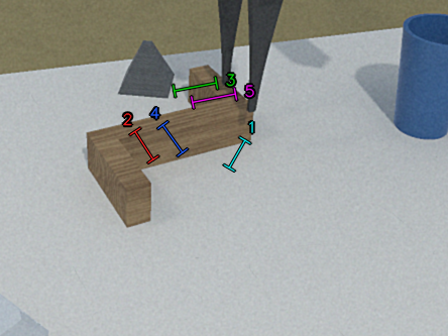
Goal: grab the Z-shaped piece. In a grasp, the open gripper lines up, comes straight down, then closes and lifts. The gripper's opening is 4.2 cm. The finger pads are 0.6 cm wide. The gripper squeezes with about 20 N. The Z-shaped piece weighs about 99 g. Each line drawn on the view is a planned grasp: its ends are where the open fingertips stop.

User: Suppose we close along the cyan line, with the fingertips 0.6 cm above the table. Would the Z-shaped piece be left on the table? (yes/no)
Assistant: yes
